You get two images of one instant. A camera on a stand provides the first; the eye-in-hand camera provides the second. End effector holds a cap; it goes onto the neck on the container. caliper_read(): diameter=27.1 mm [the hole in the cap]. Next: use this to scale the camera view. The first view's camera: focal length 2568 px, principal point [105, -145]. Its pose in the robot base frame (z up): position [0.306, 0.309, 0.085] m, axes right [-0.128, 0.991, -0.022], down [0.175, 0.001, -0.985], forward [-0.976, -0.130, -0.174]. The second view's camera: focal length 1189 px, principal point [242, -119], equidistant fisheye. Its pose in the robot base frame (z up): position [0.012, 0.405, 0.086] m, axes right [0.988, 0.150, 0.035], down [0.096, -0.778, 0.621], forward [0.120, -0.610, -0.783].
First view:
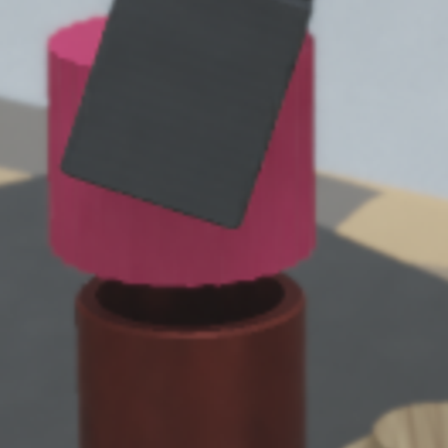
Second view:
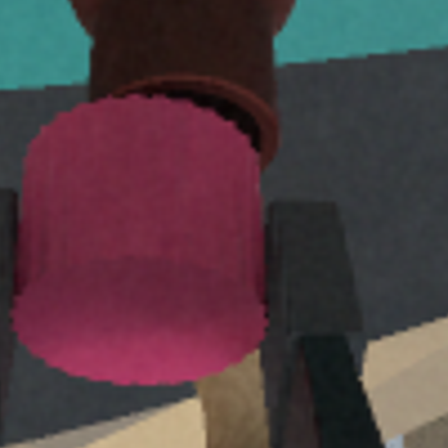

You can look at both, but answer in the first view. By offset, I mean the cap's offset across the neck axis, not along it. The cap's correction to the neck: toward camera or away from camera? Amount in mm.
Toward camera, 5.3 mm.
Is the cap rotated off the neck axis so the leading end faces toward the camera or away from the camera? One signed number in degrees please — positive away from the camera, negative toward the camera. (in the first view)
0
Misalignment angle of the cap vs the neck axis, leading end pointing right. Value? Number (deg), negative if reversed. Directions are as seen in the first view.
0
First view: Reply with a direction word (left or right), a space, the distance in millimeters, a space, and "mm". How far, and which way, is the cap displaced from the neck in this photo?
left 0.8 mm
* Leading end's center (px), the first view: [182, 240]
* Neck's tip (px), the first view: [190, 292]
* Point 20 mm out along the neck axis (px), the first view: [187, 123]
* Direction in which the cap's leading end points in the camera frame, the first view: [0.02, 0.98, 0.18]
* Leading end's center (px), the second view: [142, 172]
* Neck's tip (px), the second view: [182, 143]
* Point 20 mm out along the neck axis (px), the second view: [182, 267]
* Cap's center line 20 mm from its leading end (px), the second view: [139, 299]
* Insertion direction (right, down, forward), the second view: [-0.04, -0.62, 0.78]
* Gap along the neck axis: 4.4 mm
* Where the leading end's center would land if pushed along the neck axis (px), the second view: [142, 146]
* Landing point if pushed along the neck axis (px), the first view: [183, 277]
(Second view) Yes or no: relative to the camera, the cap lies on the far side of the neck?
Yes
